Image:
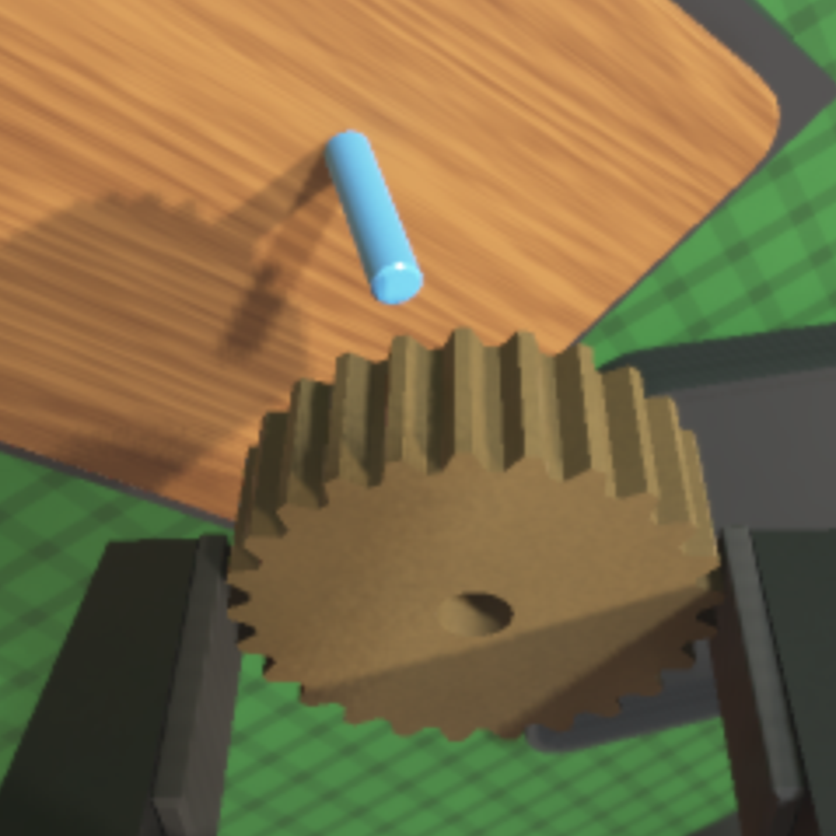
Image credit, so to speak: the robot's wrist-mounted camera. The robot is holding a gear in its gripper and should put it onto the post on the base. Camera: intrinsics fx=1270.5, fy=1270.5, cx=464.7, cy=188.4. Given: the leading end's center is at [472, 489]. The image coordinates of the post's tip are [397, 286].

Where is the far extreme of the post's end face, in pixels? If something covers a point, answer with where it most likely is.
[403, 301]
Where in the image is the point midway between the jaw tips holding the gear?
[474, 573]
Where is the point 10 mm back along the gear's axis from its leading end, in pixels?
[474, 590]
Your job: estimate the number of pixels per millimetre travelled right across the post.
10.2
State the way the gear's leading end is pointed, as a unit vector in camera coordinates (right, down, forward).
[-0.01, -0.62, 0.78]
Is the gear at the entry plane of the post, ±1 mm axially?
No
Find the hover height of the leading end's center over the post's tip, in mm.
24 mm
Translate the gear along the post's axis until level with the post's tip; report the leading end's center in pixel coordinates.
[406, 309]
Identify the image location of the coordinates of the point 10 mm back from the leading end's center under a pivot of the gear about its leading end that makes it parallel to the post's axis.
[508, 584]
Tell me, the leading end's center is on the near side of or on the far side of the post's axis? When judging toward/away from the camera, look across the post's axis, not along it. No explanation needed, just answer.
Far side
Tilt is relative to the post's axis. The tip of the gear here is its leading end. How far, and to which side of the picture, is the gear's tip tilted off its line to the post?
15.6° to the right
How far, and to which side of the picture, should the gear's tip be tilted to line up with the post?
15.6° to the left
